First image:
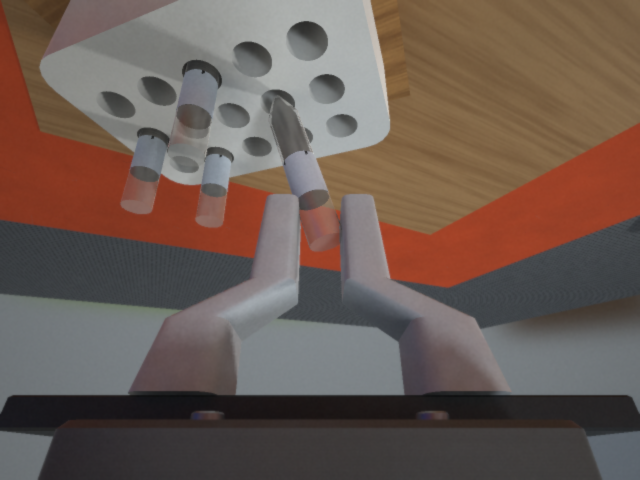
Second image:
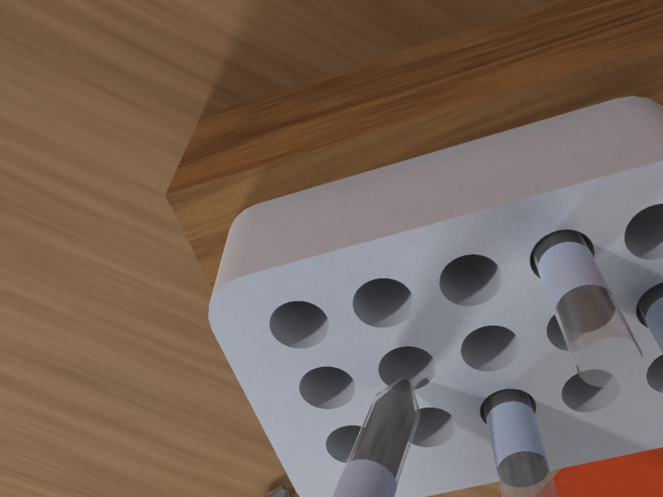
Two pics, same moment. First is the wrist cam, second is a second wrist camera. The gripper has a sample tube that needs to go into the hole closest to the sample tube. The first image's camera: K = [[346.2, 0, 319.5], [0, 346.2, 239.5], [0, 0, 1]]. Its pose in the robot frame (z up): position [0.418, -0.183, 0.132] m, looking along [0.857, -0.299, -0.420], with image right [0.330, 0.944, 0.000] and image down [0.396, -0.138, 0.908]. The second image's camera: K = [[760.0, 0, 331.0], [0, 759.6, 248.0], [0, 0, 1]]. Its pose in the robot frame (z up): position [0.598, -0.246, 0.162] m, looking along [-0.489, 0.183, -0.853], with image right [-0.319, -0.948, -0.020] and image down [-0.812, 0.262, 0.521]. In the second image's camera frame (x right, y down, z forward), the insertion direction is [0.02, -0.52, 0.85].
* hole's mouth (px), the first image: (277, 103)
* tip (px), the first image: (276, 98)
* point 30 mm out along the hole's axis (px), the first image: (272, 177)
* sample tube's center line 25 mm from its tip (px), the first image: (297, 155)
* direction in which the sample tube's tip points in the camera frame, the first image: [-0.30, -0.86, 0.41]
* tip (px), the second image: (406, 380)
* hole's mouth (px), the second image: (407, 368)
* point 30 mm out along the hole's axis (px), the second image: (418, 482)
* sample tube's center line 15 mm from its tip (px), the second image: (387, 430)
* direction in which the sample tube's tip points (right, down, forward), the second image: [0.31, -0.50, 0.80]
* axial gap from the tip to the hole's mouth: 0.5 mm
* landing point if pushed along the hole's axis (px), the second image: (406, 379)
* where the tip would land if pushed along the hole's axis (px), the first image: (276, 97)
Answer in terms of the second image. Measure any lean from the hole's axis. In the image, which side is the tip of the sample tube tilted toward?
Right
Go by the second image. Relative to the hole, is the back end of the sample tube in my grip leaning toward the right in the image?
No
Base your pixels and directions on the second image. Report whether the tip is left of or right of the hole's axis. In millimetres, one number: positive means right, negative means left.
-0.4
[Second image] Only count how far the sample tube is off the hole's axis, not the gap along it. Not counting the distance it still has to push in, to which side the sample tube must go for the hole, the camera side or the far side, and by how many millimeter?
To the camera side, 2.7 mm.
